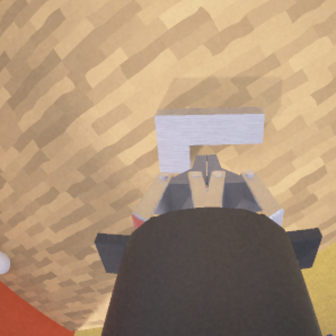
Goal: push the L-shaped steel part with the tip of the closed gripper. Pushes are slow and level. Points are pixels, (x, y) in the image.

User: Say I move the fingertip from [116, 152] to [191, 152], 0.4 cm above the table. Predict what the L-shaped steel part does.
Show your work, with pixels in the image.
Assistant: In the image, it goes mostly right.
The center of mass is at [201, 133].
The push's line passes below the center of mass.
Pushing right, below the center of mass, turns it counterclockwise.
Answer: It slides, and turns counterclockwise by about 15° (seen from above).
